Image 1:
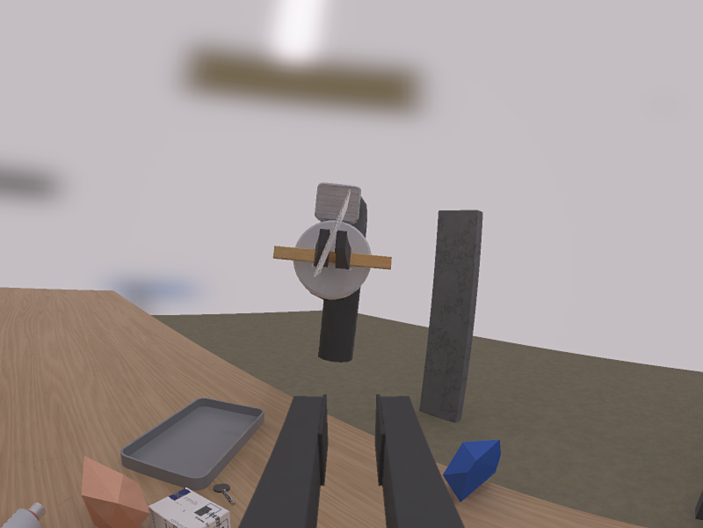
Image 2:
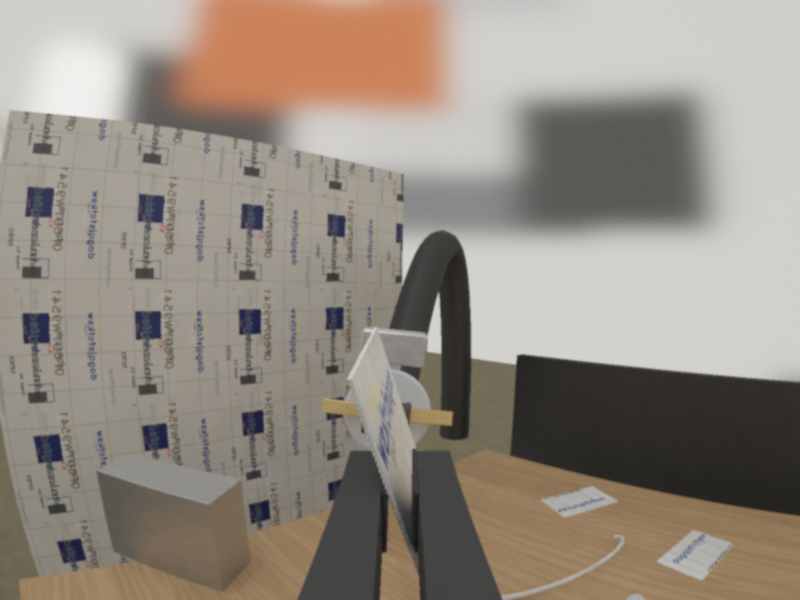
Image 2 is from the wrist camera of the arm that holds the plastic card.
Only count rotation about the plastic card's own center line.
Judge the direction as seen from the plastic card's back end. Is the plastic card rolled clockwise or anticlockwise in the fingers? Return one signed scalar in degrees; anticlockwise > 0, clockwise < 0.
+17
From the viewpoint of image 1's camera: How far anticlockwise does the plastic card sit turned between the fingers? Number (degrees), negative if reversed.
-17
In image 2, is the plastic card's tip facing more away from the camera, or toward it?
away
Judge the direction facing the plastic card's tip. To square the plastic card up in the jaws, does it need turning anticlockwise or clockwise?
anticlockwise
